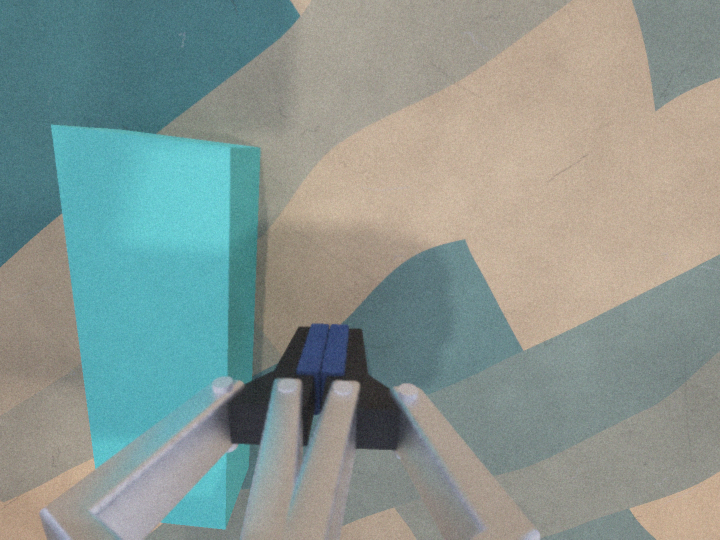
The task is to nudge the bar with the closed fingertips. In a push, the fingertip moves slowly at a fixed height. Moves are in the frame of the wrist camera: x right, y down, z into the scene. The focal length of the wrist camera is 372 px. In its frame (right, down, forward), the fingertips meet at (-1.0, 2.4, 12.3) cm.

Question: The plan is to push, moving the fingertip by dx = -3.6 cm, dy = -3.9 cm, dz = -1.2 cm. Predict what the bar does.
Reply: It slides, and turns counterclockwise by about 20° (seen from above).

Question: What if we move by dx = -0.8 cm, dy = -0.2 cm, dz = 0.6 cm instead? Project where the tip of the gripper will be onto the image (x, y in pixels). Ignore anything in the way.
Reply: (306, 333)

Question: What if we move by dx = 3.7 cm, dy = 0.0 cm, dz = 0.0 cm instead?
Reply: (443, 343)

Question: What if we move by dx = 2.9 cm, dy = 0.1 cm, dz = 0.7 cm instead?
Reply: (415, 341)
